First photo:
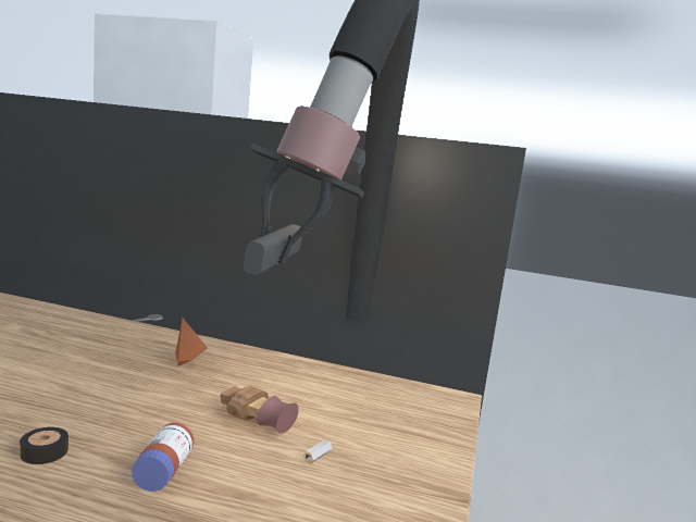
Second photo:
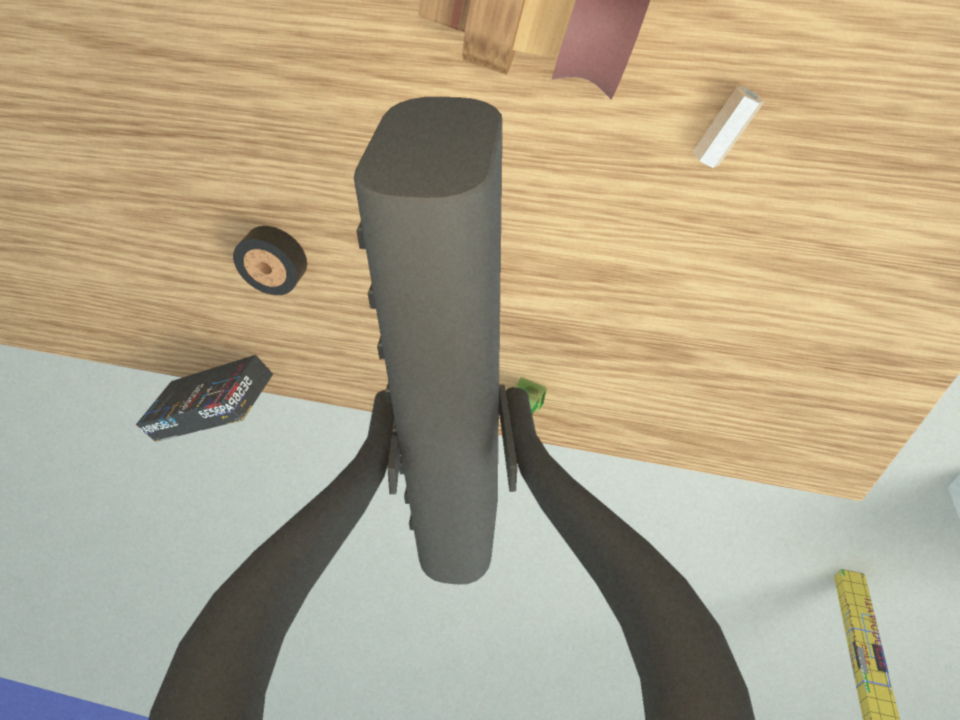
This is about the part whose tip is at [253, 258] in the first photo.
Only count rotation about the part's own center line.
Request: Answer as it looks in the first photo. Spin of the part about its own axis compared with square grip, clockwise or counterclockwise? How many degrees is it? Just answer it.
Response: 9 degrees counterclockwise
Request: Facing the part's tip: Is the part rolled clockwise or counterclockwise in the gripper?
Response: counterclockwise
